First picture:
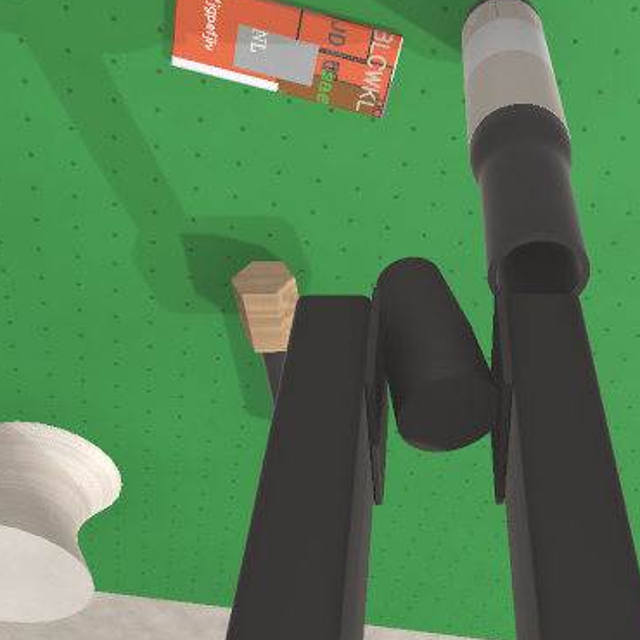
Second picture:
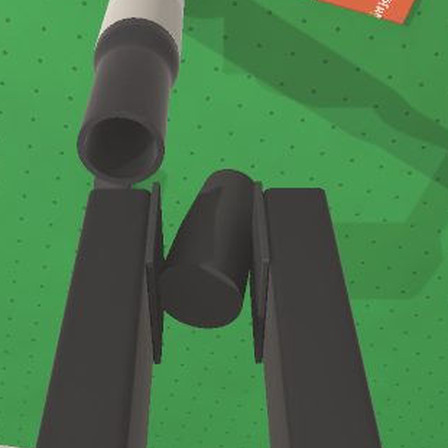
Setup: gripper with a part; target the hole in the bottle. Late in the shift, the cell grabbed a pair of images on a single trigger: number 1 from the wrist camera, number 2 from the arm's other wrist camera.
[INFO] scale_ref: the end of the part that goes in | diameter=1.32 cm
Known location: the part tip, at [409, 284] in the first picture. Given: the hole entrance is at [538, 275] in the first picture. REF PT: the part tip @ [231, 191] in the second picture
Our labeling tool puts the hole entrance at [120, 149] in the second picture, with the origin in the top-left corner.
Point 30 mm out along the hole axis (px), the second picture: [101, 251]
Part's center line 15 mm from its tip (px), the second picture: [214, 243]
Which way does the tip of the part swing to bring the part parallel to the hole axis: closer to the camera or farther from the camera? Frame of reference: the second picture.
Farther
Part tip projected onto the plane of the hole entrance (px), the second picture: [229, 168]
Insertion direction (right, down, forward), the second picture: [0.00, -0.60, 0.80]
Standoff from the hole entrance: 7.8 mm
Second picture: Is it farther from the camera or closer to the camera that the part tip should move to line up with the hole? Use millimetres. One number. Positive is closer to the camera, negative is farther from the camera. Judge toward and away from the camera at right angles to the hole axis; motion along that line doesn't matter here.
2.8
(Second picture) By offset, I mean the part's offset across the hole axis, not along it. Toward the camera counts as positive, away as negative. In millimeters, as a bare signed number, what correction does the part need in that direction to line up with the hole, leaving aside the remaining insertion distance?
2.8
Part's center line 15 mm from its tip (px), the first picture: [429, 348]
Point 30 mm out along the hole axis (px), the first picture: [559, 412]
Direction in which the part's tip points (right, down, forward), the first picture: [-0.21, -0.63, 0.74]
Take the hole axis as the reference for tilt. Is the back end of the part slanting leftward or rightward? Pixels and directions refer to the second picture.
It slants leftward.
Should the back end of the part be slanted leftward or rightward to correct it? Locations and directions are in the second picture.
It should be slanted rightward.
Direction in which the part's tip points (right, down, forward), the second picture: [0.21, -0.60, 0.77]
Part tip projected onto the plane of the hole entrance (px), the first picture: [410, 253]
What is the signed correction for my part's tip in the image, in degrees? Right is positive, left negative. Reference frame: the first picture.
12°
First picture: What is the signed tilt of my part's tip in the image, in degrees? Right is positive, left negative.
-12°
